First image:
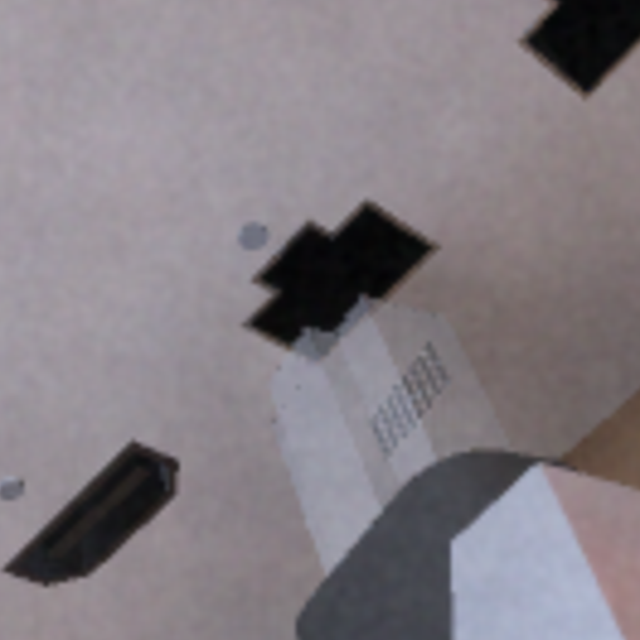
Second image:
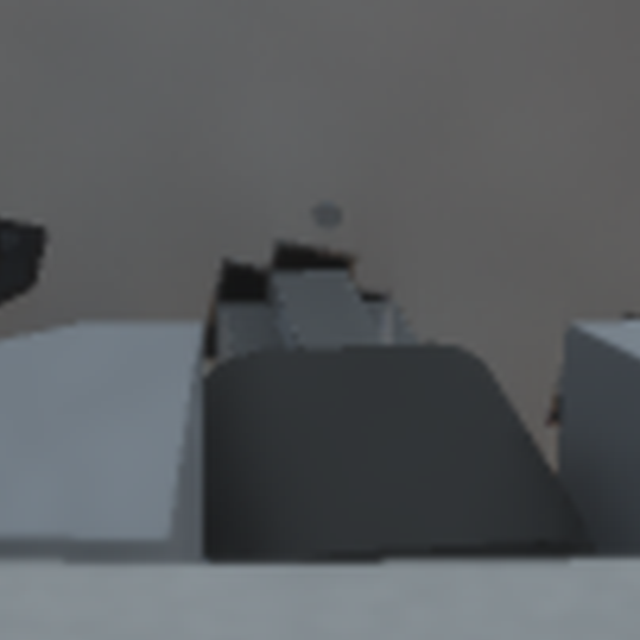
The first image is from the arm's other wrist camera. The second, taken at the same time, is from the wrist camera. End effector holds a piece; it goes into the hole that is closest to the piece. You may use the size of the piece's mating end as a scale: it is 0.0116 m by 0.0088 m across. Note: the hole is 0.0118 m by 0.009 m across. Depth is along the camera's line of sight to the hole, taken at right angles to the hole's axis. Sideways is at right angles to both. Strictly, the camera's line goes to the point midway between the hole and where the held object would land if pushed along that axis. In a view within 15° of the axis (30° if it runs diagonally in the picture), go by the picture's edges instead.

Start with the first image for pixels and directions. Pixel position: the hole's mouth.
(341, 285)

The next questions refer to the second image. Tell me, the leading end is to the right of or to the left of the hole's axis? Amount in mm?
Left, 0.1 mm

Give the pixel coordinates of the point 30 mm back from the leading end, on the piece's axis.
(390, 555)

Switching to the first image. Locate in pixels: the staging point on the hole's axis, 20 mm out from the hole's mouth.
(440, 504)

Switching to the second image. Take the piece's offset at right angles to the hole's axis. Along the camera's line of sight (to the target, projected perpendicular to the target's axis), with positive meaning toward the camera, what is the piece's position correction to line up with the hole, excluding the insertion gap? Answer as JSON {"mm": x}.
{"mm": -1.4}

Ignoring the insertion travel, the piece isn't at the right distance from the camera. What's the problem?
It's too close to the camera.

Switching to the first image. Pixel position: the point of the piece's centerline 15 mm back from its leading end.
(434, 553)

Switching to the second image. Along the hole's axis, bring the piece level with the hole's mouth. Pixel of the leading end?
(285, 310)

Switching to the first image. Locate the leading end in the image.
(356, 368)

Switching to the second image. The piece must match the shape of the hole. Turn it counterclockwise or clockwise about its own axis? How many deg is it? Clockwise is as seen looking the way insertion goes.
Clockwise, 14°

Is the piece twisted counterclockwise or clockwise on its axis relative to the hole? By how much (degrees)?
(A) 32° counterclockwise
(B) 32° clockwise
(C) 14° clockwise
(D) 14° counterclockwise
D

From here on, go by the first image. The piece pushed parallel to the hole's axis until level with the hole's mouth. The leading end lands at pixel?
(321, 290)

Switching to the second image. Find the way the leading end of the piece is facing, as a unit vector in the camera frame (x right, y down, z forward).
[-0.09, -0.30, 0.95]

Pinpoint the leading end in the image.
(306, 347)

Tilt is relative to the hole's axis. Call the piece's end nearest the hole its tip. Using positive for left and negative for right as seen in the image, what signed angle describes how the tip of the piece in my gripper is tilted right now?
-3°

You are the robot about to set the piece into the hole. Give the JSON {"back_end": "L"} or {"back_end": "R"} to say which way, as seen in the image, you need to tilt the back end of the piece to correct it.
{"back_end": "R"}

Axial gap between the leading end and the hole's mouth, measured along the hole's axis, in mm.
7.8 mm

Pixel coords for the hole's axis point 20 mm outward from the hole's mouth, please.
(355, 431)

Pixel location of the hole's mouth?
(295, 326)
